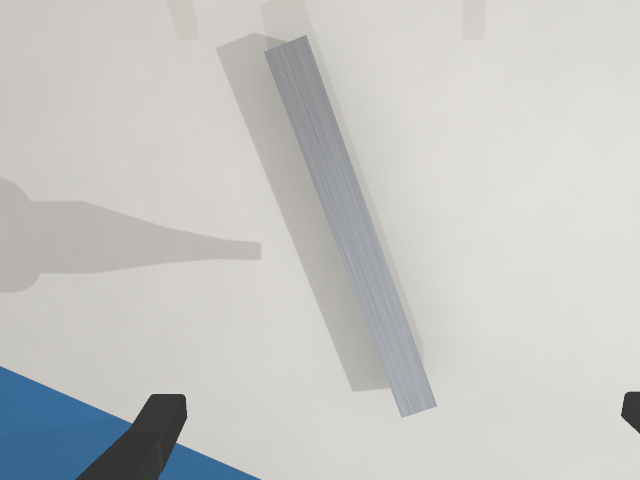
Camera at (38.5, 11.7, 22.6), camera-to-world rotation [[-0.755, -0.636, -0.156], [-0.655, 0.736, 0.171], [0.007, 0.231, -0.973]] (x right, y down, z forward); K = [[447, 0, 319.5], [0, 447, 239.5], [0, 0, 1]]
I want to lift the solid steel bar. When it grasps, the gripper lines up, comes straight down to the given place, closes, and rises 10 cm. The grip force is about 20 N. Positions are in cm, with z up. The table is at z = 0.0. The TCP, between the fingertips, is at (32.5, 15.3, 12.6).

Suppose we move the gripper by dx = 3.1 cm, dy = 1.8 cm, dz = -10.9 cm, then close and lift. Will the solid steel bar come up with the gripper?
Yes

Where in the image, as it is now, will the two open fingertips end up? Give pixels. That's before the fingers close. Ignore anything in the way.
(176, 260) and (402, 259)

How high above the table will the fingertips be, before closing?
1.8 cm
